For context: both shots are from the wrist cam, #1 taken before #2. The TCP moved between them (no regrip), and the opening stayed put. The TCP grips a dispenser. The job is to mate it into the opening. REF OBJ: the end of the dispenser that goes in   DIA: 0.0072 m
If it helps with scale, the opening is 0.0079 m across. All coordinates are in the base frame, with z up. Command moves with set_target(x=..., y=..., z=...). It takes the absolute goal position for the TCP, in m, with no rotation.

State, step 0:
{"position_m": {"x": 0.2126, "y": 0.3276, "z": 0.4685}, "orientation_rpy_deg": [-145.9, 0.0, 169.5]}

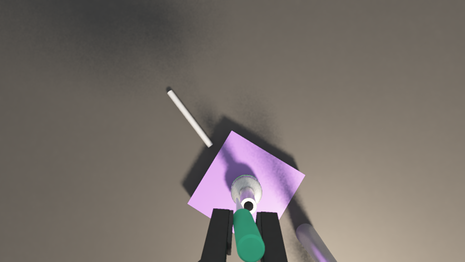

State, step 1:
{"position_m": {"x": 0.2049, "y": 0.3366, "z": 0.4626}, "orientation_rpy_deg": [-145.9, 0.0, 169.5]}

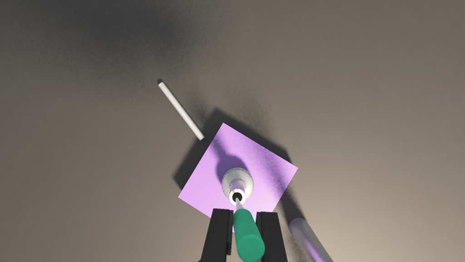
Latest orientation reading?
[-145.9, 0.0, 169.5]
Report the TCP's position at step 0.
{"x": 0.2126, "y": 0.3276, "z": 0.4685}
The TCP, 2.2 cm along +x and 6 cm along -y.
set_target(x=0.2269, y=0.2766, z=0.4626)
